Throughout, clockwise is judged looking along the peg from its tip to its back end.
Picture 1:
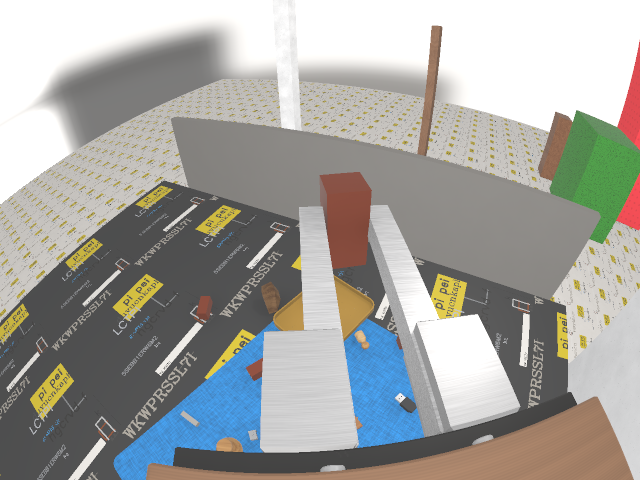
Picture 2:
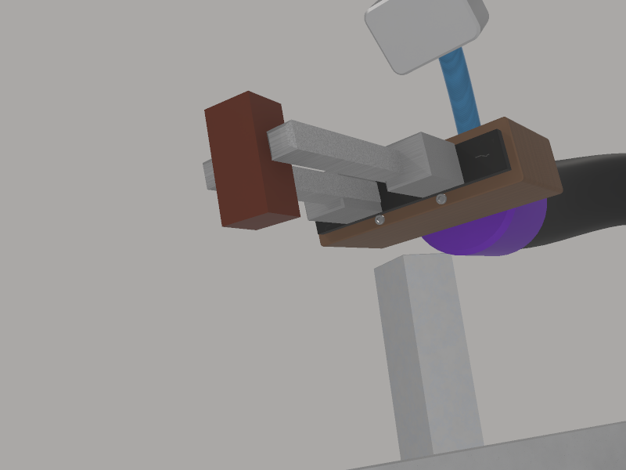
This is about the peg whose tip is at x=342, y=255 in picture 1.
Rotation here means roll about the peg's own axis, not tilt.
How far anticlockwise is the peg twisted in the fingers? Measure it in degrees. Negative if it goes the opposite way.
-5
